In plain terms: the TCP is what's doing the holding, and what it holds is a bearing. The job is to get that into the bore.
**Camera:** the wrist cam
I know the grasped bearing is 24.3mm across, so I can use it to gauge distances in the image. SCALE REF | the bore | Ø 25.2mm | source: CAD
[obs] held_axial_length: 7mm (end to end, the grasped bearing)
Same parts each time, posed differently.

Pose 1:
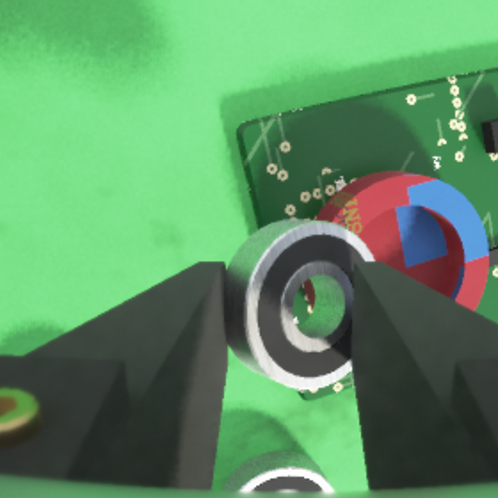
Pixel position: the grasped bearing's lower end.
(290, 299)
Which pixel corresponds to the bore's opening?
(407, 271)
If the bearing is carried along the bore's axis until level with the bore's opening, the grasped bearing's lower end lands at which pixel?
(267, 274)
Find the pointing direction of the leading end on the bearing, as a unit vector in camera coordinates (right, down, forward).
[-0.56, -0.06, 0.83]

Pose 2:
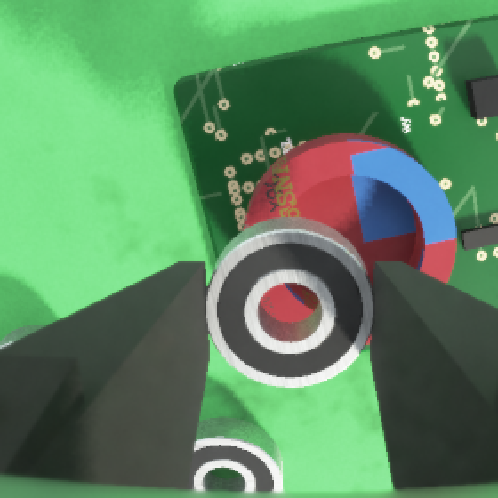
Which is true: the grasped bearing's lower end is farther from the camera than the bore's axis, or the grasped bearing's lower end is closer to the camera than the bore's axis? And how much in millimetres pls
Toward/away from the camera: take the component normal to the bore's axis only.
1.5 mm farther
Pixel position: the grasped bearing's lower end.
(289, 294)
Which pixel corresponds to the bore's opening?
(350, 249)
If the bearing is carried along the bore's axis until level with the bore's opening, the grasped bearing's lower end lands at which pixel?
(288, 270)
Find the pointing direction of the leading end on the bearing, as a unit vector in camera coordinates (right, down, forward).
[0.00, -0.28, 0.96]

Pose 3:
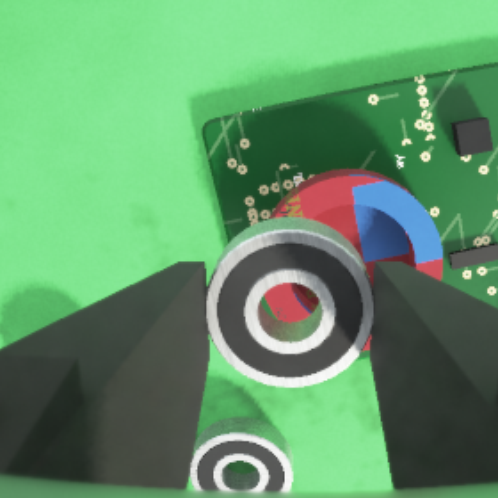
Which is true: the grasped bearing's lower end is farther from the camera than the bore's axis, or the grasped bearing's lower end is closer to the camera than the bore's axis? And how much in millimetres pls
6.4 mm closer
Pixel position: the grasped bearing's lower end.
(289, 294)
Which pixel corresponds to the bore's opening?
(352, 267)
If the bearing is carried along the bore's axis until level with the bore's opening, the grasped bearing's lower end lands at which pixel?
(290, 245)
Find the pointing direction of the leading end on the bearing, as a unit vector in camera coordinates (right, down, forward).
[0.00, -0.28, 0.96]

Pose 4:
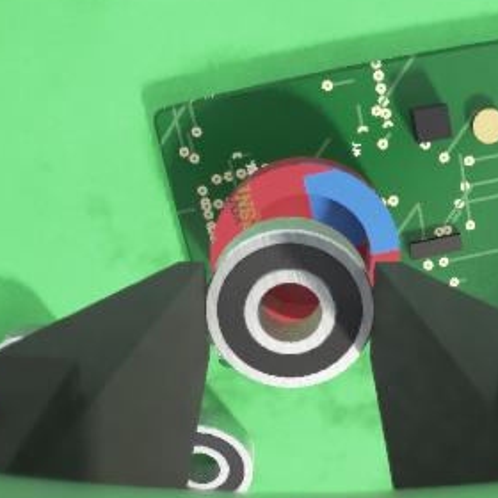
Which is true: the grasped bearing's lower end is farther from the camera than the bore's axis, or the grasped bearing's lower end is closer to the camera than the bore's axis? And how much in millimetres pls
2.8 mm closer
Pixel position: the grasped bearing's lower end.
(290, 294)
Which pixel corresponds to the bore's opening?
(305, 258)
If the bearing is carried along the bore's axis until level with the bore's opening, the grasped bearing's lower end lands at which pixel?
(290, 245)
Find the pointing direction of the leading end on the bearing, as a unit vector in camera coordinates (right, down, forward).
[0.01, -0.28, 0.96]

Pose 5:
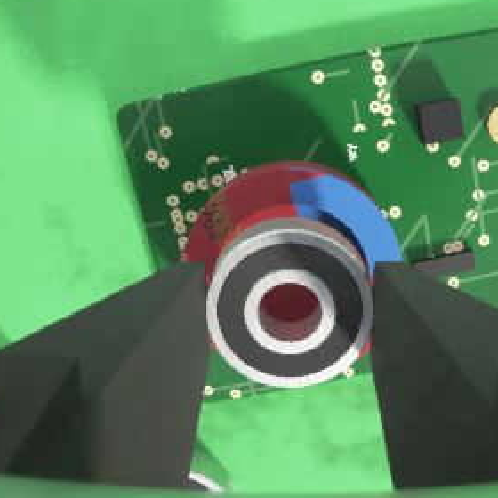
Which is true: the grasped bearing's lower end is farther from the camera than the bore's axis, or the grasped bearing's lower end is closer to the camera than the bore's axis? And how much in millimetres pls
0.0 mm
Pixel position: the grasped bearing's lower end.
(289, 294)
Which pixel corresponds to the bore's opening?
(291, 280)
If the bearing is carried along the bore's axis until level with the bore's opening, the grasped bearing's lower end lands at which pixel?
(289, 280)
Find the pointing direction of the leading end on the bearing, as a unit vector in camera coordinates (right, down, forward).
[0.00, -0.28, 0.96]

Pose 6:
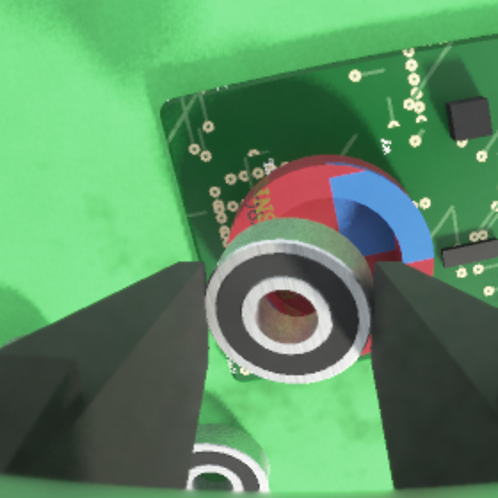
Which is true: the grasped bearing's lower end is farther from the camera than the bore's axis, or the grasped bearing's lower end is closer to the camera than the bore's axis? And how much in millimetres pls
2.1 mm closer
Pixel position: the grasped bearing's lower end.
(294, 291)
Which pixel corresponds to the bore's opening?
(330, 268)
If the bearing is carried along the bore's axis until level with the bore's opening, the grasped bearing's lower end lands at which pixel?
(293, 260)
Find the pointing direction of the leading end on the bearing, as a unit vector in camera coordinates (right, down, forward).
[0.17, -0.44, 0.88]

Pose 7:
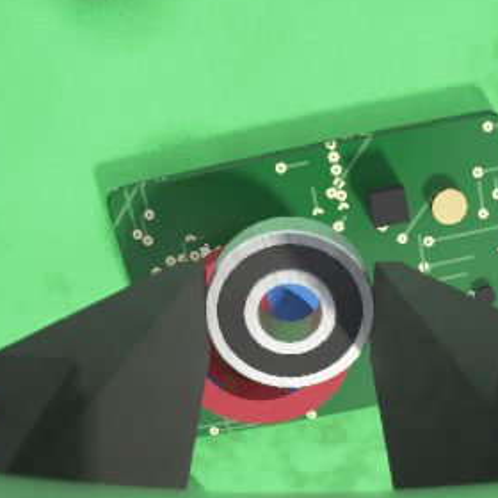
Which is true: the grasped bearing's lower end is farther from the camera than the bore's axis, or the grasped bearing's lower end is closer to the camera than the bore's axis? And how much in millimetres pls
18.2 mm closer
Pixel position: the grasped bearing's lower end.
(289, 294)
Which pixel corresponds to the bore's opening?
(258, 344)
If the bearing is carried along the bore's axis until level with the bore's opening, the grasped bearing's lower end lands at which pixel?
(289, 254)
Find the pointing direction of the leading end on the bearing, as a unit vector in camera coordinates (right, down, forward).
[0.00, -0.30, 0.95]

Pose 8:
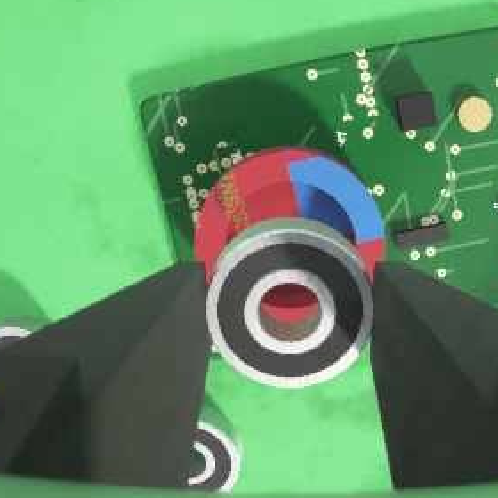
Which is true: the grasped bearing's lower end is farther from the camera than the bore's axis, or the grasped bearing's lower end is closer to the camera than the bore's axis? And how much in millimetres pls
0.0 mm
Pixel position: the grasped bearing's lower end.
(289, 294)
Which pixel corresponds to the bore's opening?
(289, 247)
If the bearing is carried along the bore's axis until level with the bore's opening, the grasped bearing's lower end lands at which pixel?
(289, 247)
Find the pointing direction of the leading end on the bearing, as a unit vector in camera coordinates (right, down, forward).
[0.00, -0.28, 0.96]
